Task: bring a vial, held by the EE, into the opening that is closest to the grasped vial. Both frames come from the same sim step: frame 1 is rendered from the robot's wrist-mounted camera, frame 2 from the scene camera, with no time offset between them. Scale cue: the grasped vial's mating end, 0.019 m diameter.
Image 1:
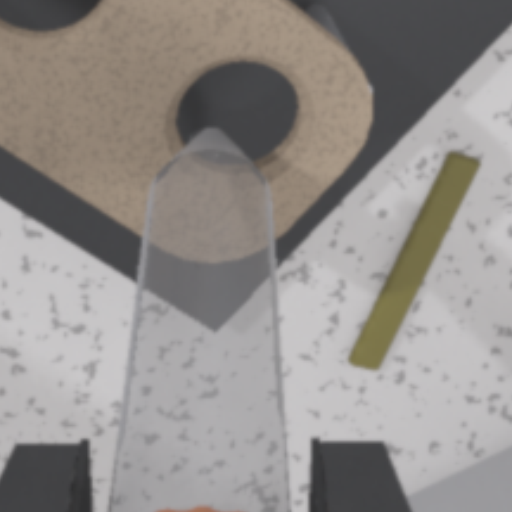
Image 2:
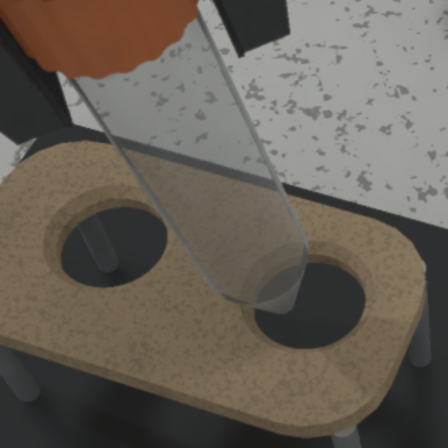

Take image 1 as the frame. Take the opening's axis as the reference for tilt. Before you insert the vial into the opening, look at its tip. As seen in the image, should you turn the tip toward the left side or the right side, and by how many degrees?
The left side, 8 degrees
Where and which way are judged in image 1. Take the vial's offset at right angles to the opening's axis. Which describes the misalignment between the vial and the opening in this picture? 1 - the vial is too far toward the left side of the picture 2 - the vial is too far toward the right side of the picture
1
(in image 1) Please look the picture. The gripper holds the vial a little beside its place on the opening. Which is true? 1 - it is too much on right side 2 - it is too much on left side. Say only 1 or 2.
2
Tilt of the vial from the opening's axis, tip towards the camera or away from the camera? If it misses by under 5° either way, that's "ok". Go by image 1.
ok
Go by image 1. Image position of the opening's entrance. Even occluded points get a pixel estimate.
[240, 124]
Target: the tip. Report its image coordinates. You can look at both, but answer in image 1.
[212, 139]
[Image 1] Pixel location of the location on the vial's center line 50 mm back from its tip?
[204, 370]
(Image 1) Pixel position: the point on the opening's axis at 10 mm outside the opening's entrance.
[249, 155]
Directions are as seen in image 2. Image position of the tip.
[282, 302]
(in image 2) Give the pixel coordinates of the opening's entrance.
[307, 294]
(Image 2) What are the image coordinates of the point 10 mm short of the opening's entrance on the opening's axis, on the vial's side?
[300, 264]
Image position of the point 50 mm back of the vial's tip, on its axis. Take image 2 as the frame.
[189, 140]
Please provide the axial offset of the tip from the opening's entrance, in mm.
2.1 mm
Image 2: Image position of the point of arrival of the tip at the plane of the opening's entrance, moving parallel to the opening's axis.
[283, 308]
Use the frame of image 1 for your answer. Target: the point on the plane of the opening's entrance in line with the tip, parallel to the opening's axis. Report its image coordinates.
[210, 133]
